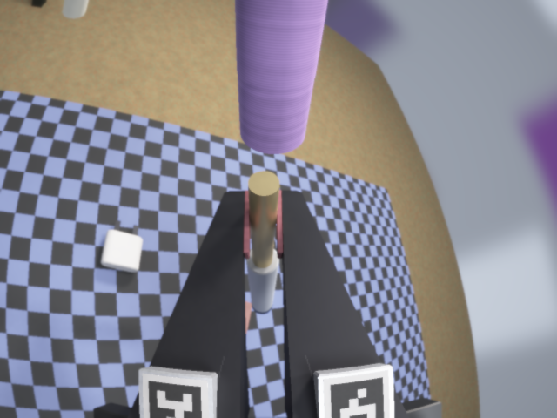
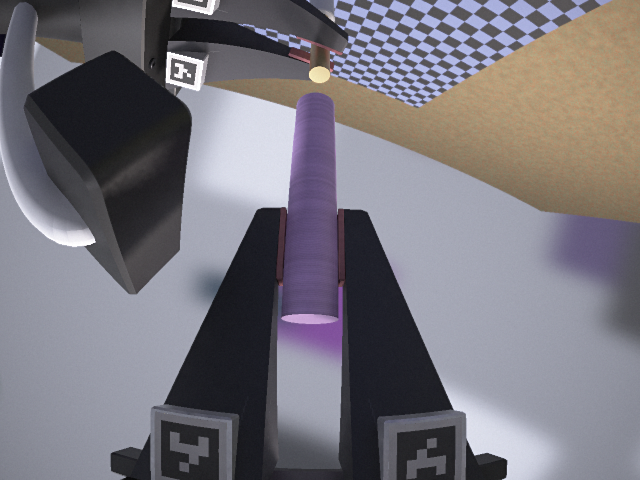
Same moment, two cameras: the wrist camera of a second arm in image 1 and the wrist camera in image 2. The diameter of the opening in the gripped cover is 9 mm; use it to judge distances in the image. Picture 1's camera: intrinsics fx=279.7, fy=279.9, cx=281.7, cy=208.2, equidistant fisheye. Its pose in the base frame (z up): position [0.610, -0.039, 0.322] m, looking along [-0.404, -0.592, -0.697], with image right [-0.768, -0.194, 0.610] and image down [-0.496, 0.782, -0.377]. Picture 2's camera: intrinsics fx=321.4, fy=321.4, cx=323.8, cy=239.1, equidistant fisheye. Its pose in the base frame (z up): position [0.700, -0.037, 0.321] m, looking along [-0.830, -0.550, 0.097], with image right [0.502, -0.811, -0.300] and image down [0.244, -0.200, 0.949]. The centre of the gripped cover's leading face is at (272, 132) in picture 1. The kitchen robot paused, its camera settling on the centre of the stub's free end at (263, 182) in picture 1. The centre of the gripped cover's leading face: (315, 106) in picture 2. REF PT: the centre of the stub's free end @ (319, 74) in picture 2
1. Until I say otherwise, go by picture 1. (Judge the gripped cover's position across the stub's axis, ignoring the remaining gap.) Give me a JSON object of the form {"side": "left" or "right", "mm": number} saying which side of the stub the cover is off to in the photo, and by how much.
{"side": "right", "mm": 1.5}
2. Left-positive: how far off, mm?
-1.5 mm
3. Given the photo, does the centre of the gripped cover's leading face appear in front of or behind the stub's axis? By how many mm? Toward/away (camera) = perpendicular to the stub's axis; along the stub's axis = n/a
0.6 mm in front
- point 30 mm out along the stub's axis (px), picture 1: (267, 81)
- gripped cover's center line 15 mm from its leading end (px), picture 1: (276, 69)
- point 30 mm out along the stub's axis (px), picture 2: (318, 127)
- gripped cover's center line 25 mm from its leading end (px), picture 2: (313, 159)
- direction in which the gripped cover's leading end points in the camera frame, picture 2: [0.01, -0.91, 0.41]
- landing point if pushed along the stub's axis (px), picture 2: (316, 77)
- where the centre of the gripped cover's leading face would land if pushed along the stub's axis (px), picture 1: (269, 184)
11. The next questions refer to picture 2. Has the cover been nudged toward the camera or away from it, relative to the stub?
Away from it
